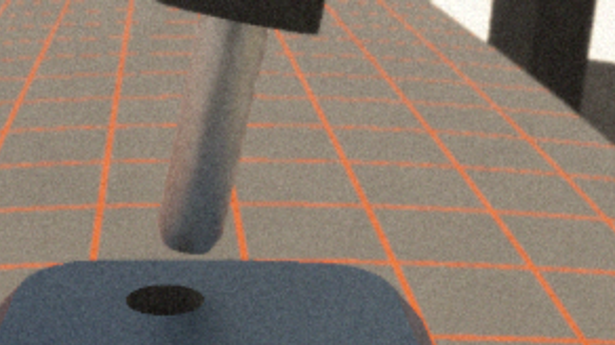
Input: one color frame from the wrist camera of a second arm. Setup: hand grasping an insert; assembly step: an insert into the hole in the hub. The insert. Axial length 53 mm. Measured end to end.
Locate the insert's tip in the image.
[186, 245]
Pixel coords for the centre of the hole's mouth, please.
[165, 299]
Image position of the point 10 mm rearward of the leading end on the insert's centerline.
[224, 66]
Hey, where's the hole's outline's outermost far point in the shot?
[165, 284]
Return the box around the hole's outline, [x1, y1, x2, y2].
[125, 284, 204, 315]
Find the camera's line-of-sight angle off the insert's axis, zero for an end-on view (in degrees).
72 degrees
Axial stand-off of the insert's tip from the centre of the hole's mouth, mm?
1.8 mm
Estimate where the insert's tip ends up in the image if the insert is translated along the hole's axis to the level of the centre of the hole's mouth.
[186, 276]
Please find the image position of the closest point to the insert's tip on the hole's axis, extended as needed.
[164, 267]
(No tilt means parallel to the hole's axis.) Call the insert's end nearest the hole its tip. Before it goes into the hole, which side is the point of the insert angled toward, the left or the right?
It's angled toward the left.
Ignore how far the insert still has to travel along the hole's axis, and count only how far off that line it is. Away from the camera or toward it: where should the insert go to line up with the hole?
Toward it
